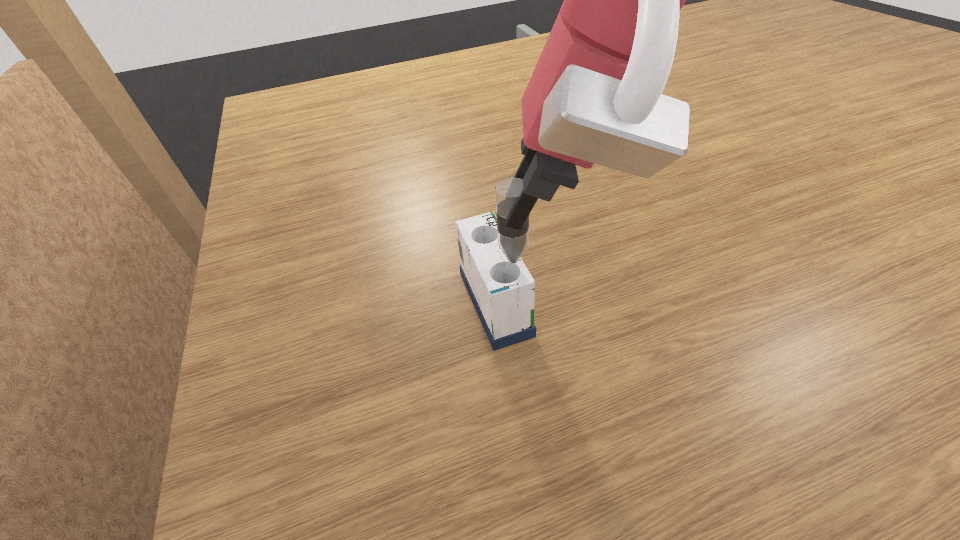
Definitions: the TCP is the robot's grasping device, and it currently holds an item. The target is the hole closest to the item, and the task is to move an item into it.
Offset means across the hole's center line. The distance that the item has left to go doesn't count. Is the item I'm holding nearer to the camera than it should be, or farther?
It's farther than it should be.

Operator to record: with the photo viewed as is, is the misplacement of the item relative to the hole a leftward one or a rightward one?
Rightward

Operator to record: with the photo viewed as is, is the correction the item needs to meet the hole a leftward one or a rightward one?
Leftward
